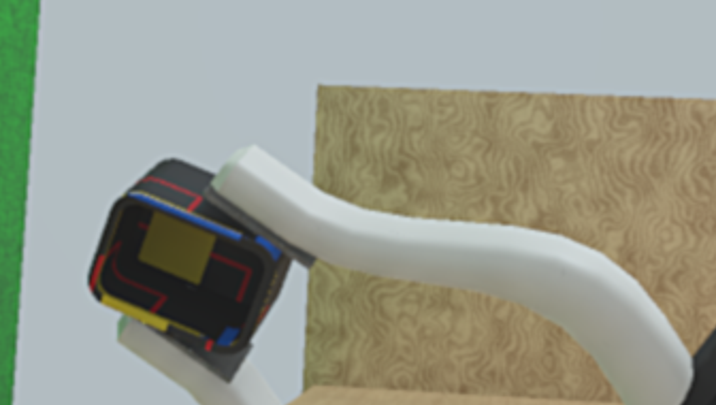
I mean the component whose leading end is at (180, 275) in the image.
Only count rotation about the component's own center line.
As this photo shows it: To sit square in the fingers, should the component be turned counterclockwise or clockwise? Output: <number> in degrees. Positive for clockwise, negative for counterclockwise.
13.2
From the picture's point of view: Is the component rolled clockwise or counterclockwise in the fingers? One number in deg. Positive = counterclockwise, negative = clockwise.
13.2
